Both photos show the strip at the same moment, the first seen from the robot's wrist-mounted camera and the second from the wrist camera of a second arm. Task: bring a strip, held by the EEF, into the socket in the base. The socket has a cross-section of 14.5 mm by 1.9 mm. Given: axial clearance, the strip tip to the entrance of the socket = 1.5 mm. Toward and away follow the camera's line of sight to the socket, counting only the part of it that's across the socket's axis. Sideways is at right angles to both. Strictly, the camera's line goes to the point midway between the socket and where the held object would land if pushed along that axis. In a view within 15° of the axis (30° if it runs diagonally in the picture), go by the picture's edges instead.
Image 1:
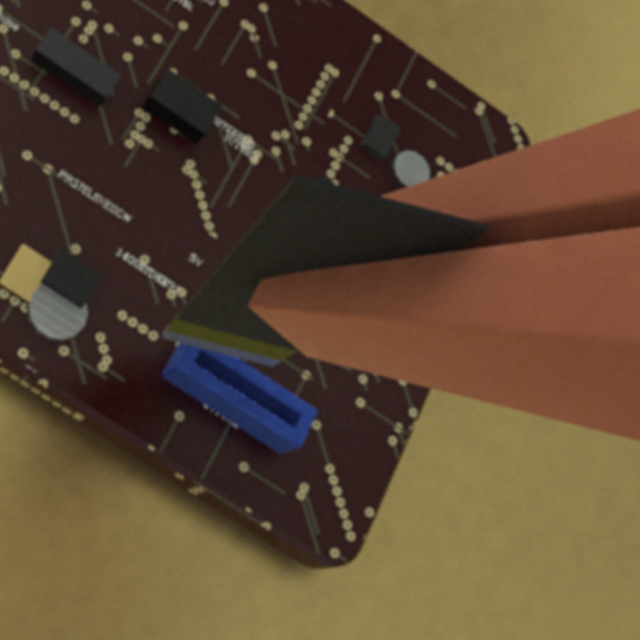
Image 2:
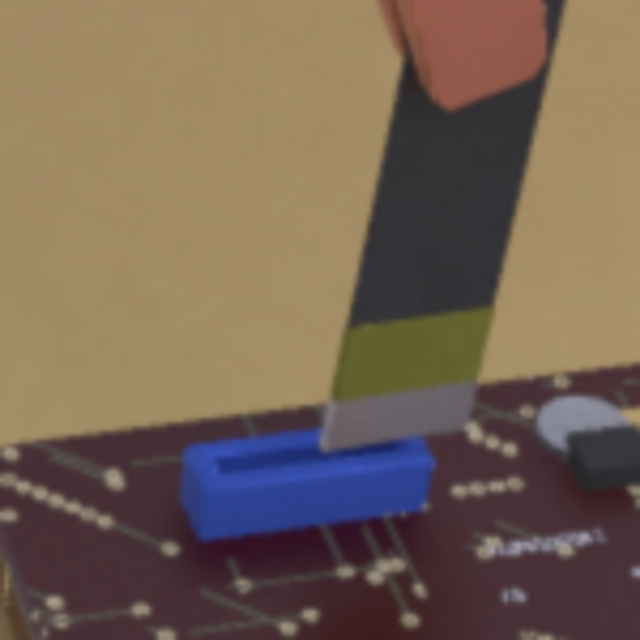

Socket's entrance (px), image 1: (249, 388)
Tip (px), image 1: (217, 348)
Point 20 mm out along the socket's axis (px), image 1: (337, 344)
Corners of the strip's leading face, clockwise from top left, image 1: (163, 331), (273, 360), (272, 366), (161, 337)
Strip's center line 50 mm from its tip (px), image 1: (360, 228)
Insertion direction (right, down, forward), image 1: [-0.28, 0.24, 0.93]
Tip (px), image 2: (393, 437)
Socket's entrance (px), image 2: (309, 450)
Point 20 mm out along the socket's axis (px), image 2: (340, 232)
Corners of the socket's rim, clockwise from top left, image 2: (212, 454), (397, 430), (405, 446), (220, 471)
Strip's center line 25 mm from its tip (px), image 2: (464, 122)
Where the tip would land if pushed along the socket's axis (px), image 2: (391, 452)
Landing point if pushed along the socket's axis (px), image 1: (212, 352)
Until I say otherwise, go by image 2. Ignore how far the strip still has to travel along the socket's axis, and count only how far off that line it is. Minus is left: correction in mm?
-6 mm
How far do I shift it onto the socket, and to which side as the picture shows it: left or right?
6 mm to the left
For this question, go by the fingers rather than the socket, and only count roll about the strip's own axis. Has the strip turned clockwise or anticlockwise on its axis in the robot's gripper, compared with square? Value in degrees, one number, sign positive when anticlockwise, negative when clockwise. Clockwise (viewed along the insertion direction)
16
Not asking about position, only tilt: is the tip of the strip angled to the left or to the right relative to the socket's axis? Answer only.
Left
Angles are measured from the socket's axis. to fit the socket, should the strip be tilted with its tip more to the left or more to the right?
right
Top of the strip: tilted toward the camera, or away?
Away
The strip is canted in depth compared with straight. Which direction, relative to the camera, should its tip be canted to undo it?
Away from the camera
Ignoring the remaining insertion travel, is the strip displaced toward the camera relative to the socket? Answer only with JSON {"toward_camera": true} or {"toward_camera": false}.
{"toward_camera": false}
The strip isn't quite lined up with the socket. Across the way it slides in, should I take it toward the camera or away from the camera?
toward
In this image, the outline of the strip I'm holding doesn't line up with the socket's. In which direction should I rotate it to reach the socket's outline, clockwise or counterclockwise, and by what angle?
Clockwise, 16°.
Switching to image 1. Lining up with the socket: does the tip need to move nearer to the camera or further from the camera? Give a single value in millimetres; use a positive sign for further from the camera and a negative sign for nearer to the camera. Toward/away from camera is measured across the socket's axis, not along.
2
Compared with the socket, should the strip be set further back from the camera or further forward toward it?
Further back
